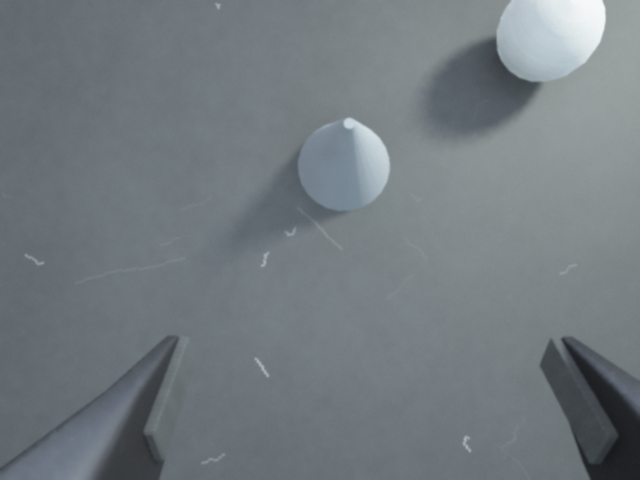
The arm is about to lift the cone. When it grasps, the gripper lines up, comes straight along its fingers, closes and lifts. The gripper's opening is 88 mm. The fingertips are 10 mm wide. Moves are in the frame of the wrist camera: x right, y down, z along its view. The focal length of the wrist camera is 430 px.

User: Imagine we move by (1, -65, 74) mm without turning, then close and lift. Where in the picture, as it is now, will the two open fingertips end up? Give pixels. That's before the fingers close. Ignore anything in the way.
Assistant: (246, 151) and (454, 150)

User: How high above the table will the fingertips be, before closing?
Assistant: 22 mm

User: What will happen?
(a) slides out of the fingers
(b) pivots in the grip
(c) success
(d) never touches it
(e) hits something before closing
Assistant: c
